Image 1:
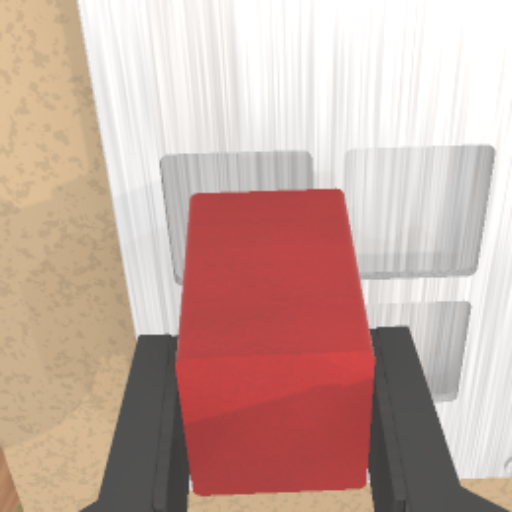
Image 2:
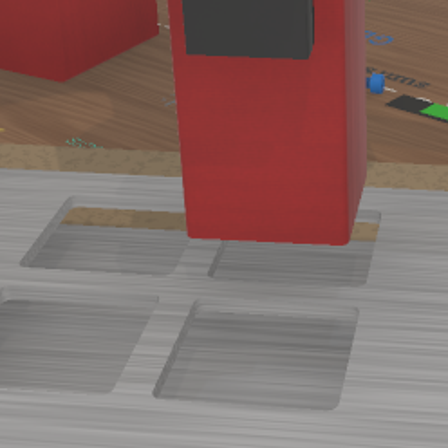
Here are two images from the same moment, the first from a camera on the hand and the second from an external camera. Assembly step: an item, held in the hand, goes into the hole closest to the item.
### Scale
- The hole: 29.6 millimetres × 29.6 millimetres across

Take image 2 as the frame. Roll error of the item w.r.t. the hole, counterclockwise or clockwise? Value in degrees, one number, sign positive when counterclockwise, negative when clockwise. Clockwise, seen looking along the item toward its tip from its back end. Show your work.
Across its tip, its midline runs from (204, 199) to (358, 206)
Matched to the hole, that would run from (204, 199) to (358, 206)
So it's rolled about 0°
Final answer: 0
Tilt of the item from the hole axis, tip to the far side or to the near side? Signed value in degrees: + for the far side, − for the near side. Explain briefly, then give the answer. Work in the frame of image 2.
If it were straight, the item would be seen about 62° from end-on
It's seen about 62° from end-on
Its back end leans 62 - 62 = 0°
Final answer: 0
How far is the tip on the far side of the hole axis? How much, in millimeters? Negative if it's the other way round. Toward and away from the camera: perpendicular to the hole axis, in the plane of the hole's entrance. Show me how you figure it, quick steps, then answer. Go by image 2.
Image 2: tip at (281, 203), hole at (298, 242)
Image 1: tip at (269, 259), hole at (239, 222)
Let g be the gap along the axis, d the offset away from image 2's camera, and s the offset to the right in image 2
s ≈ -3.0 mm
In image 2 it looks 7.4 mm out along the axis: 0.87 g + 0.5 d = 7.4
In image 1 it looks 5.9 mm across the axis (right is positive): -0.97 d - 0.26 s = 5.9
Solving: g = 11.5 mm, d = -5.3 mm
Final answer: -5.3
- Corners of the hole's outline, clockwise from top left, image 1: (158, 154), (312, 149), (311, 281), (175, 286)
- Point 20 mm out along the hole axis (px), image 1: (239, 275)
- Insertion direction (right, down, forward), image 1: [-0.04, -0.69, 0.72]
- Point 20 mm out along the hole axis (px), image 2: (295, 149)
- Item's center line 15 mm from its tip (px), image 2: (277, 129)
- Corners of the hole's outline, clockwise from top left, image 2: (239, 202), (382, 210), (365, 287), (204, 278)
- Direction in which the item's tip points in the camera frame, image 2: [0.00, 0.91, 0.42]
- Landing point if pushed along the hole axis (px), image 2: (283, 257)
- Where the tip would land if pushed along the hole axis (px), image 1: (268, 229)
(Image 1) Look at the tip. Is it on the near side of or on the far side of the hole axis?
Far side
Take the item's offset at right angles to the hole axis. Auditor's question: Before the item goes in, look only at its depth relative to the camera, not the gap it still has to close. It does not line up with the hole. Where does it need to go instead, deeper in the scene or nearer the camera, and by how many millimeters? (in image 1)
Nearer the camera, 1.7 mm
